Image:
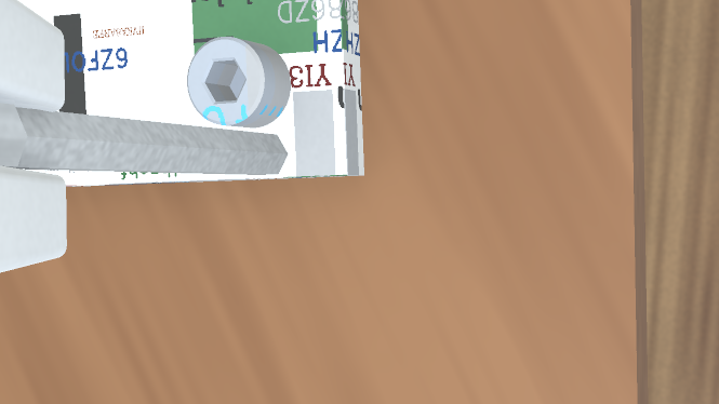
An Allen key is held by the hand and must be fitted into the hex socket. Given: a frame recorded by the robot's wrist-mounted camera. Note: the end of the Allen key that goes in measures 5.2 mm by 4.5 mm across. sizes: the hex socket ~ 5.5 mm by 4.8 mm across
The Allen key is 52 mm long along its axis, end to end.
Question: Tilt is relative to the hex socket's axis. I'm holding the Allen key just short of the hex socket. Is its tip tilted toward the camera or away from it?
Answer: Away from the camera.

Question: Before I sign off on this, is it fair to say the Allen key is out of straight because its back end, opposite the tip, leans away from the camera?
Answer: No

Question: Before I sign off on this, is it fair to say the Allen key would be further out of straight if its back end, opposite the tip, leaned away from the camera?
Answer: No

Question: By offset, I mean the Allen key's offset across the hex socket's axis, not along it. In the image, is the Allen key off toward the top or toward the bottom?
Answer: Bottom

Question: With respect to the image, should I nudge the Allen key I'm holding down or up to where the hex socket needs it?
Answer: up

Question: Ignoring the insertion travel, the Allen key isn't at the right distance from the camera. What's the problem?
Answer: It's too close to the camera.

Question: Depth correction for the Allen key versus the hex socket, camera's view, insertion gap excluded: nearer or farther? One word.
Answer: farther

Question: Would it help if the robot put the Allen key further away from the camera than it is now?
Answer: Yes
